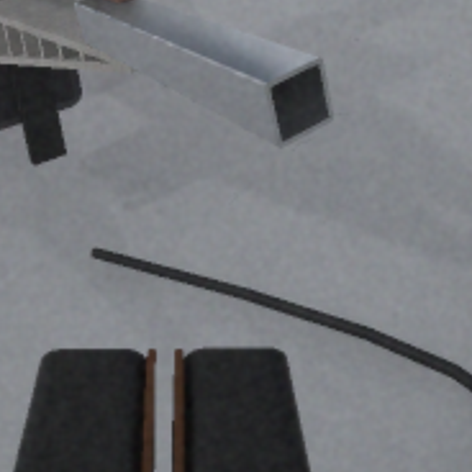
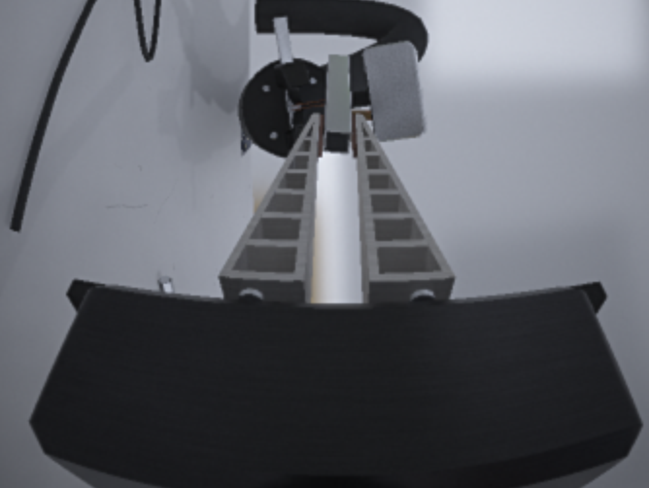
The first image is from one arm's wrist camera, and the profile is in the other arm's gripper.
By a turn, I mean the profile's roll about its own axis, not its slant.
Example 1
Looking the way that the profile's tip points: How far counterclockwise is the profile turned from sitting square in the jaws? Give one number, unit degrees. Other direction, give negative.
-5.7

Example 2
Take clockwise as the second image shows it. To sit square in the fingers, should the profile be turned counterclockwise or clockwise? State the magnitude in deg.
counterclockwise, 5.7 deg

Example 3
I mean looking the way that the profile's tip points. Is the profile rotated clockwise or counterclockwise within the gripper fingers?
clockwise
